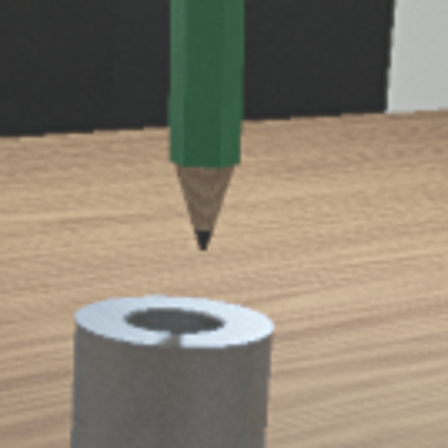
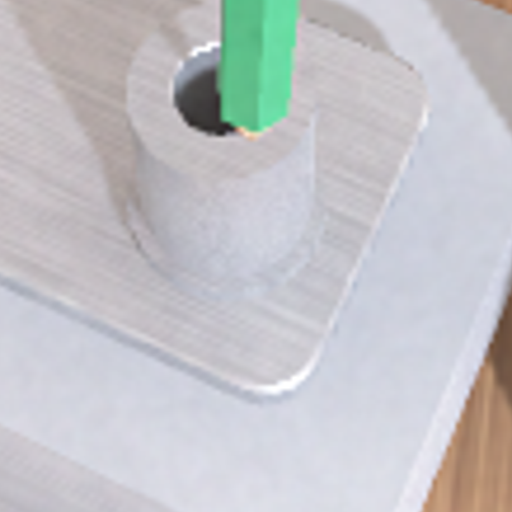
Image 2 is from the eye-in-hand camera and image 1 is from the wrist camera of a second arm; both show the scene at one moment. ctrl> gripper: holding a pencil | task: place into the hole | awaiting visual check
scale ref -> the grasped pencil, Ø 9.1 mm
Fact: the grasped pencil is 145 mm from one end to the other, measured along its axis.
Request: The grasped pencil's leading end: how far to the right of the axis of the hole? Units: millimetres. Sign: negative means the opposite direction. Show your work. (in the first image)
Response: Bottom at [203, 250], hole at [174, 320]
Gap along the axis ≈ 6.9 mm
Pushed straight in, it lands at [200, 302]
Its miss has a component of 24.8 px to the right
Scale that way ≈ 7.92 px/mm
Offset = 24.8 / 7.92 = 3.1 mm
=> 3.1
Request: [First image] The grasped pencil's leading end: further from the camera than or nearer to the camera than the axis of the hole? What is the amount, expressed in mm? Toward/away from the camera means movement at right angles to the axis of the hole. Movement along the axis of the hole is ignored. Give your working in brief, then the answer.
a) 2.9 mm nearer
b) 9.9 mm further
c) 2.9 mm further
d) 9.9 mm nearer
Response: The first image: bottom at [203, 250], hole at [174, 320]
The second image: bottom at [251, 138], hole at [221, 89]
Let g be the gap along the axis, d the offset away from the first image's camera, and s the offset to the right in the first image
s ≈ 3.1 mm
In the first image it looks 9.1 mm out along the axis: 0.97 g + 0.25 d = 9.1
In the second image it looks -6.1 mm out along the axis: 0.41 g - 0.73 d - 0.54 s = -6.1
Solving: g = 6.8 mm, d = 9.9 mm
=> b
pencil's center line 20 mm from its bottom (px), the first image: [206, 92]
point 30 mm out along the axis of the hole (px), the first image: [186, 76]
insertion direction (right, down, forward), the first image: [-0.06, 0.96, 0.29]
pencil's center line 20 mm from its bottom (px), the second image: [255, 66]
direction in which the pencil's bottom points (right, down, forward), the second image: [-0.02, 0.58, 0.81]
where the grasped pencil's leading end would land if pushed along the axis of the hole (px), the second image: [251, 160]
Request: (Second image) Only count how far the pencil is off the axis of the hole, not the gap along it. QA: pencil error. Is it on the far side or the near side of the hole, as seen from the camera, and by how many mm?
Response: Near side, 9.8 mm
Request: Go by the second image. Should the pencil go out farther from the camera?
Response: Yes
